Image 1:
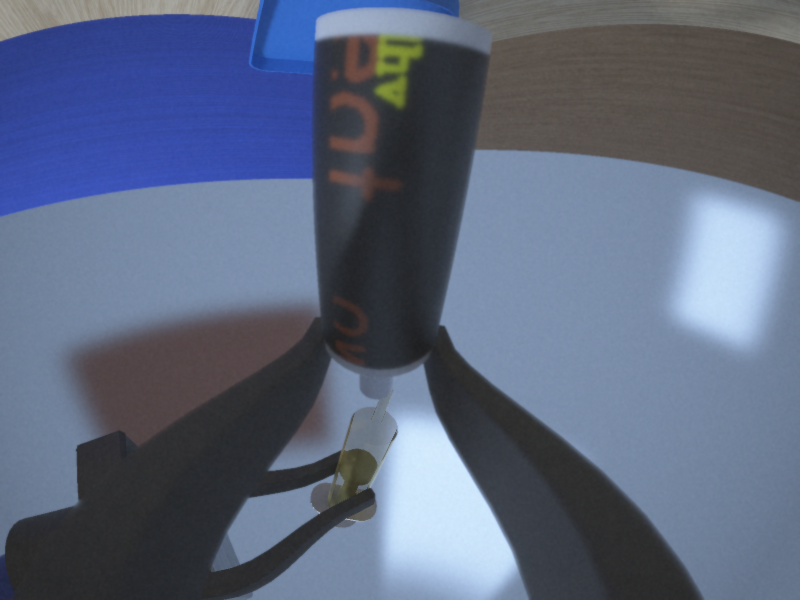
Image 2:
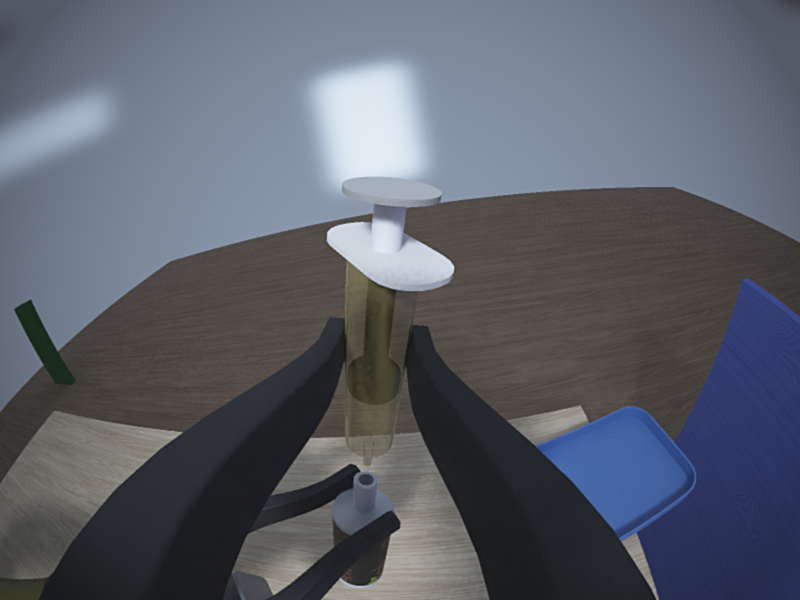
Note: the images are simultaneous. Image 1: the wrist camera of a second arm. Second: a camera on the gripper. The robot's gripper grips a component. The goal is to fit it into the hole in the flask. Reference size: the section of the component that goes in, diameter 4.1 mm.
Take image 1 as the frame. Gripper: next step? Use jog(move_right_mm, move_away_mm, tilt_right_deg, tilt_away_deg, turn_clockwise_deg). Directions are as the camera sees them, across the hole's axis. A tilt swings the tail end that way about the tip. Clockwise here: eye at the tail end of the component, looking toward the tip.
jog(-4.2, -2.9, 11, 8, 0)
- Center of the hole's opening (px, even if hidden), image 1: [376, 386]
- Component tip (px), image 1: [388, 389]
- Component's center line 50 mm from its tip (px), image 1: [360, 461]
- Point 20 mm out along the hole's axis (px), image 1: [374, 417]
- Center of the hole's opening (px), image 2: [366, 479]
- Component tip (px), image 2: [367, 463]
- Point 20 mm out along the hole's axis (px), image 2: [368, 448]
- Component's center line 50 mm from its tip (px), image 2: [373, 388]
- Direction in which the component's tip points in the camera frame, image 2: [-0.11, 0.84, 0.53]
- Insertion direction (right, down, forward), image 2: [-0.11, 0.94, 0.31]
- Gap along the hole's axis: 5.1 mm
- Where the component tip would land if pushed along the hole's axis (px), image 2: [366, 471]
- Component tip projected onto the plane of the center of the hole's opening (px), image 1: [389, 380]

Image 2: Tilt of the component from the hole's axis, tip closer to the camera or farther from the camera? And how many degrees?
Farther, 13.6 deg
